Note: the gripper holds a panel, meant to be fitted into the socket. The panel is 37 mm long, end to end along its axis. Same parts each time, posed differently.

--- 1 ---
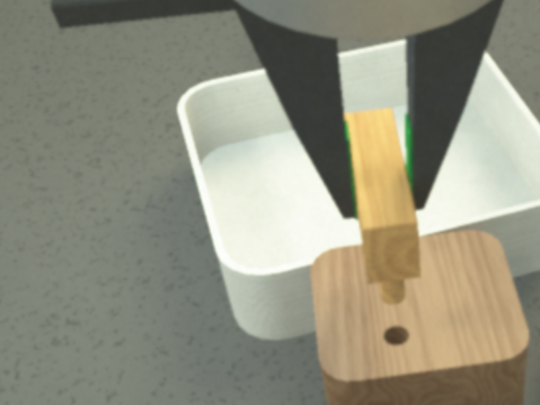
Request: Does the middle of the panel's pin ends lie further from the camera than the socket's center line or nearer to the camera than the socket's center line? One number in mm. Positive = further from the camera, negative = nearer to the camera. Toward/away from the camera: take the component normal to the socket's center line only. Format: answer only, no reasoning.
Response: 0

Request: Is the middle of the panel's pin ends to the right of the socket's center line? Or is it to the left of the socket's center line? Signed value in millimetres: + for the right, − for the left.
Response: 0
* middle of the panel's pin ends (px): (386,257)
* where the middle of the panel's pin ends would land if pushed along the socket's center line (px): (389,296)

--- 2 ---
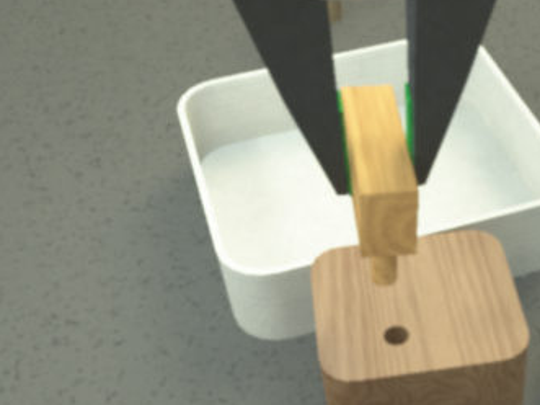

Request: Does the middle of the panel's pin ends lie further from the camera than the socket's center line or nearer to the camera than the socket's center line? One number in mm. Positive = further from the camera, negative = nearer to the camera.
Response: -5

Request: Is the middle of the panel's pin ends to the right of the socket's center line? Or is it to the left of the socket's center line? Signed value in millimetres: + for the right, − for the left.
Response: -2
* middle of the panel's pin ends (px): (376,241)
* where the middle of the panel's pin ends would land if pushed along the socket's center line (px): (383,309)

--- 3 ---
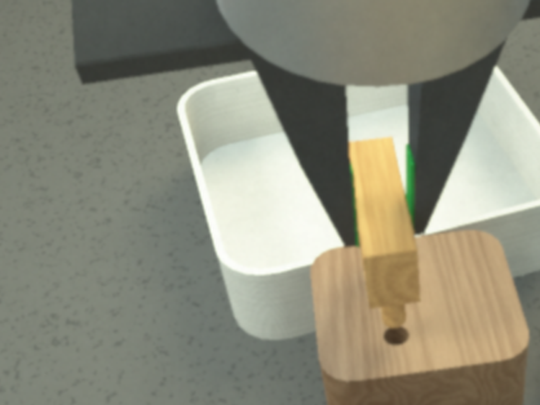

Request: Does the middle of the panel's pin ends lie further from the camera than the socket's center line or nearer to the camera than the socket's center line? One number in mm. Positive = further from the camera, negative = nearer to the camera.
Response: 0

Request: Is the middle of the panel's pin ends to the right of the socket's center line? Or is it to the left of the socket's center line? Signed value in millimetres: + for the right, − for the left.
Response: 0
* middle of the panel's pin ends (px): (387,281)
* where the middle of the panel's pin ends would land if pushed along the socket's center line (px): (388,296)

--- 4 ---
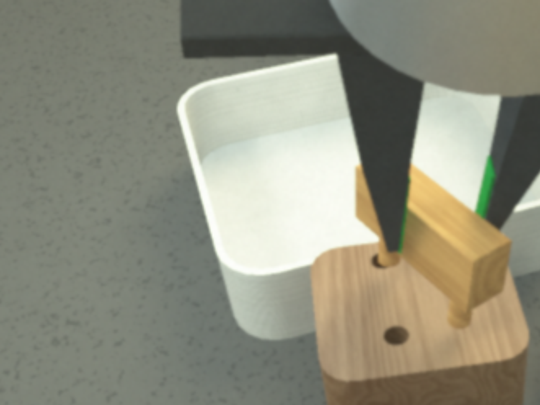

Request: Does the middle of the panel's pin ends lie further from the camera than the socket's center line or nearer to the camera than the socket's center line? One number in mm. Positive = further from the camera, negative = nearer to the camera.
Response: -3

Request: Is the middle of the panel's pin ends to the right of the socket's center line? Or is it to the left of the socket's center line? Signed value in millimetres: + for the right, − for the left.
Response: 11
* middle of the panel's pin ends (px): (423,290)
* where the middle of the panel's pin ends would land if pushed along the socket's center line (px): (423,301)

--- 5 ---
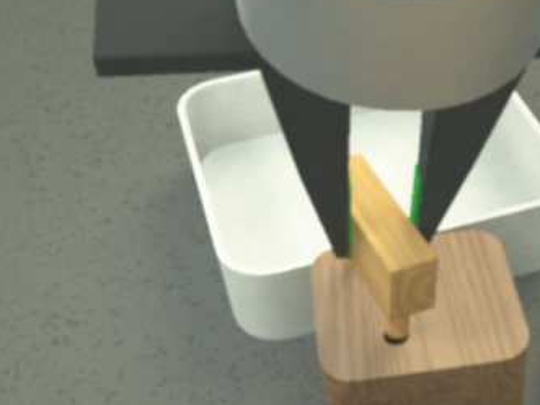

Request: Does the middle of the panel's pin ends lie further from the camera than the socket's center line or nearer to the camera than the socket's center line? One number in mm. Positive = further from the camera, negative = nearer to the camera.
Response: -1

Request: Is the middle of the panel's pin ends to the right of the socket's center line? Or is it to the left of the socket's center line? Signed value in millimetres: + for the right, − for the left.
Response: -5
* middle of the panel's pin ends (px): (374,294)
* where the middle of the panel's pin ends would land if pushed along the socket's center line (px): (374,299)
